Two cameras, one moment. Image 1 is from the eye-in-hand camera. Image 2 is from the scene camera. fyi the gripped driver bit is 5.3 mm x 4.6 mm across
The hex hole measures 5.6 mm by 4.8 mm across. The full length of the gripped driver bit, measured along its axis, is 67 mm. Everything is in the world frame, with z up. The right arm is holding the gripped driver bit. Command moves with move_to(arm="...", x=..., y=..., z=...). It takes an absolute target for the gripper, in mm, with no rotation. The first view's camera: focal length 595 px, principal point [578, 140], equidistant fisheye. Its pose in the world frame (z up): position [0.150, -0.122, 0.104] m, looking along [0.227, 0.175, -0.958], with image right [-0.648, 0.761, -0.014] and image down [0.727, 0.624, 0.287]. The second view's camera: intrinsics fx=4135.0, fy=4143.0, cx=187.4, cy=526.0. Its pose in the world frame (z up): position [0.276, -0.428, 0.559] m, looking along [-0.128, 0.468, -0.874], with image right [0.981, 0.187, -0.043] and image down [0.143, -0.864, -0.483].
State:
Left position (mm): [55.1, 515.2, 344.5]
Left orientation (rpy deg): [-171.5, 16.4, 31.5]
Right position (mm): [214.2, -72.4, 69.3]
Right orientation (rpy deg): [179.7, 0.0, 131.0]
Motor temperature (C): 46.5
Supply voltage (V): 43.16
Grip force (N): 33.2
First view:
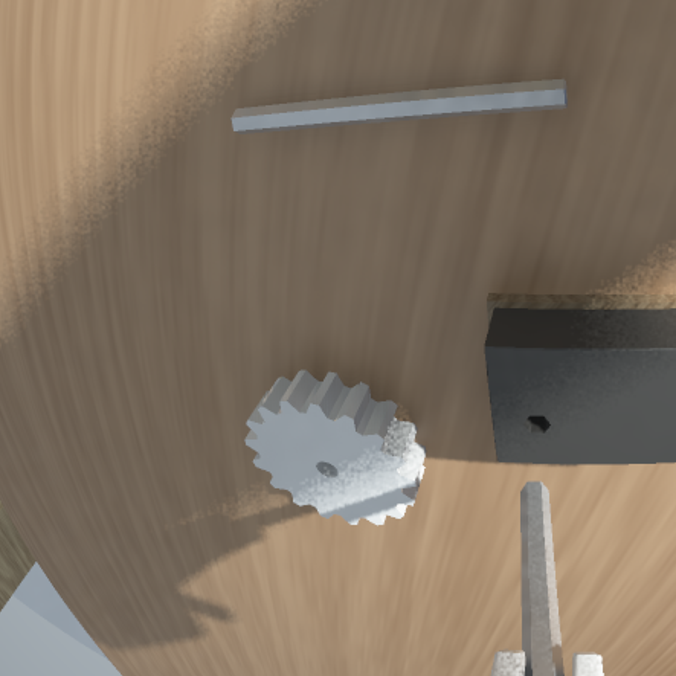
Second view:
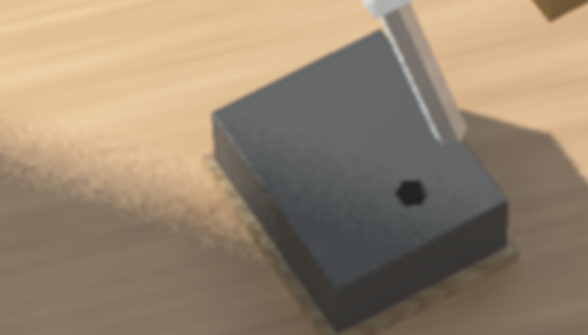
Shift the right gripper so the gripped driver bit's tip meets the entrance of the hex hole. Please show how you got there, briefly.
Now at [214.2, -72.4, 69.3]
Move by [-5.3, -4.5, -11.5]
x: 214.2 - 5.3 = 208.9
y: -72.4 - 4.5 = -76.9
z: 69.3 - 11.5 = 57.8
So: move_to(arm="right", x=208.9, y=-76.9, z=57.8)
